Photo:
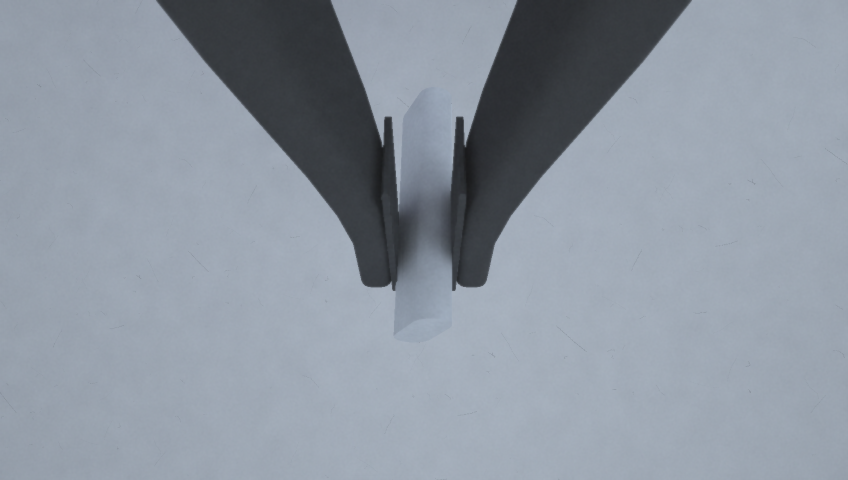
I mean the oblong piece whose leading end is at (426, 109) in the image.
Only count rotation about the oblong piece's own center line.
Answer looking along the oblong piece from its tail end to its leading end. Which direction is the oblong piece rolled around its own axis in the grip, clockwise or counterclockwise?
clockwise

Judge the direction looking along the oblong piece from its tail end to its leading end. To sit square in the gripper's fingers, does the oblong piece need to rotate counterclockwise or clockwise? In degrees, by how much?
24° counterclockwise

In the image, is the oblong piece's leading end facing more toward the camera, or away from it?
away

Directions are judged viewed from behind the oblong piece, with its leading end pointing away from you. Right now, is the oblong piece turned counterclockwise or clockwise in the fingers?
clockwise
